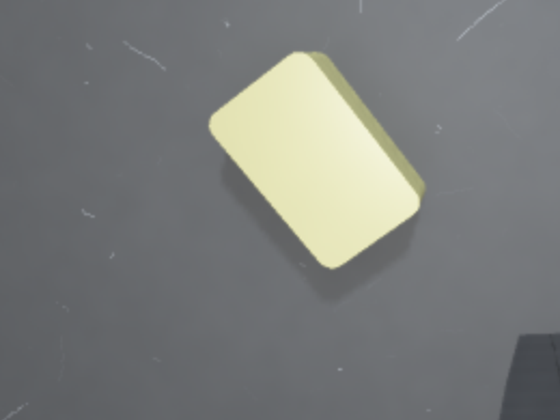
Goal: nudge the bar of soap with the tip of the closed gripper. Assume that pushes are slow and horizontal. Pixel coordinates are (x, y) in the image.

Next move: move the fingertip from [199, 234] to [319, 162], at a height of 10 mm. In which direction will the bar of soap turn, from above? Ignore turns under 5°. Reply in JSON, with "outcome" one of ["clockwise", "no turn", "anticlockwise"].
{"outcome": "no turn"}
